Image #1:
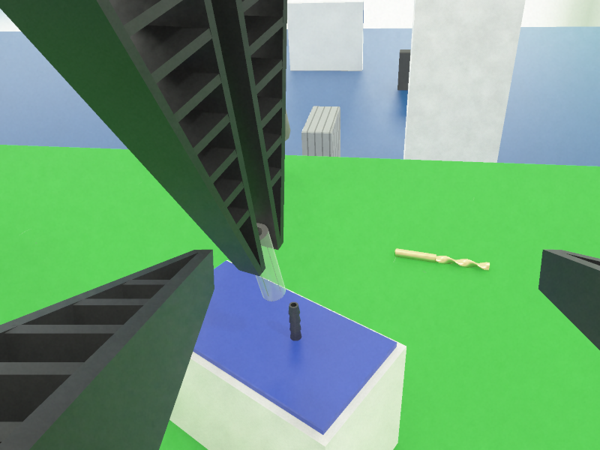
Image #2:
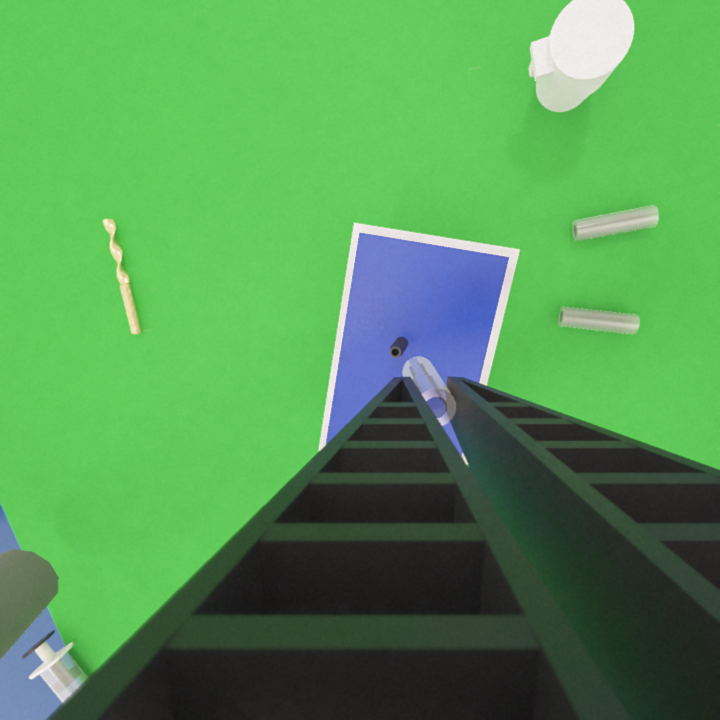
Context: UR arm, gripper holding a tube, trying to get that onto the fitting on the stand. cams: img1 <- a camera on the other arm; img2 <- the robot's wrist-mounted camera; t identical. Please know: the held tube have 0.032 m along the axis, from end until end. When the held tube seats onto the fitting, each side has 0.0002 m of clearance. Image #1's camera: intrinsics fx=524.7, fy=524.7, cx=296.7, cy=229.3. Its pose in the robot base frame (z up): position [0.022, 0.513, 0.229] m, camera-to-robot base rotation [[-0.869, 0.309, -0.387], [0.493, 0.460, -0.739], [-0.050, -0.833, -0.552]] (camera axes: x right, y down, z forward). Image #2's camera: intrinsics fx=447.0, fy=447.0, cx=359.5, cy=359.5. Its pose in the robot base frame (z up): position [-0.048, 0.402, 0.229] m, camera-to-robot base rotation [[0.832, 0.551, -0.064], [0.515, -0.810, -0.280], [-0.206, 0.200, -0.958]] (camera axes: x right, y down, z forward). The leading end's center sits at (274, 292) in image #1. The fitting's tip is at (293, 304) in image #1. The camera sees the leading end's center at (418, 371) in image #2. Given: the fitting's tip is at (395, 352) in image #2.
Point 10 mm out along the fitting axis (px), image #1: (292, 285)
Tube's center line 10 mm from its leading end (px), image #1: (268, 275)
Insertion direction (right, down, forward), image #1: [0.05, 0.83, 0.55]
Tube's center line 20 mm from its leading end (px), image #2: (428, 391)
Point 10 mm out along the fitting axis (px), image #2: (390, 358)
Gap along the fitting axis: 11.9 mm
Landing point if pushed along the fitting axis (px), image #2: (421, 363)
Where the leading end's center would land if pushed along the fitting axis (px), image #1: (276, 315)
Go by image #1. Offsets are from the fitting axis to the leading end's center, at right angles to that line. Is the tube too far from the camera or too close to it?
Too close to the camera, by 5.3 mm.
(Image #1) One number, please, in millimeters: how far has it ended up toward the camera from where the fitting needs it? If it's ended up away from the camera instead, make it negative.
+5.3 mm
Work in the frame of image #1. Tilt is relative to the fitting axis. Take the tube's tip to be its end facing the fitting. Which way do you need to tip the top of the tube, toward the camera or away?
away
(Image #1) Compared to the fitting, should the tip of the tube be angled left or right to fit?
Left.
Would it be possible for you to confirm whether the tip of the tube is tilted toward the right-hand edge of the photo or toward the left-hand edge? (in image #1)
It is tilted toward the right-hand edge.
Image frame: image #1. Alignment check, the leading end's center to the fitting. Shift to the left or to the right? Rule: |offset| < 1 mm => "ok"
Right
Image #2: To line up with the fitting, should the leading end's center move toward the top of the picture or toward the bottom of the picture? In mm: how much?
3.2 mm up
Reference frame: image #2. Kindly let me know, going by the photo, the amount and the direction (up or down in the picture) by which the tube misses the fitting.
Down, 3.2 mm
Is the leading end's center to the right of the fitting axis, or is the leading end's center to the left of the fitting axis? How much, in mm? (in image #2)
8.4 mm right
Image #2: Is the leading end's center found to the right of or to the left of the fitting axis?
Right
